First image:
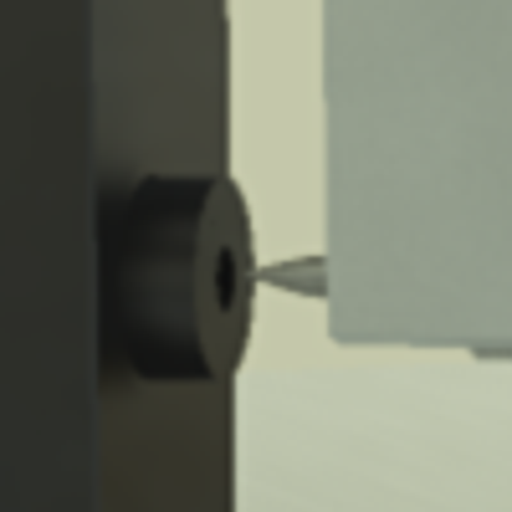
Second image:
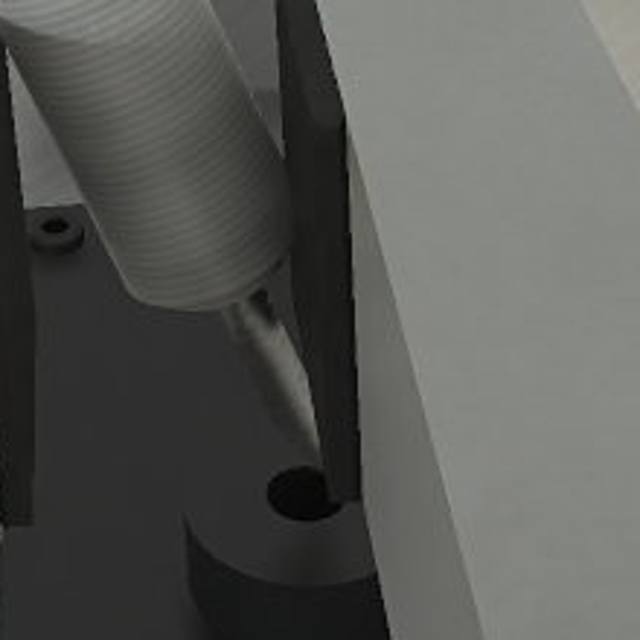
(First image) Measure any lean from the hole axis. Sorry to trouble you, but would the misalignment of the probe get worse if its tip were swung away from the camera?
No

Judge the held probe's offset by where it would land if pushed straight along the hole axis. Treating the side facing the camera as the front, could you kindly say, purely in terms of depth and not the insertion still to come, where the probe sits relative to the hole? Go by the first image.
In front of it

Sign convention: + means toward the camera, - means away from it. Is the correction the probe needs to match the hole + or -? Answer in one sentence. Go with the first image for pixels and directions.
The correction is -.
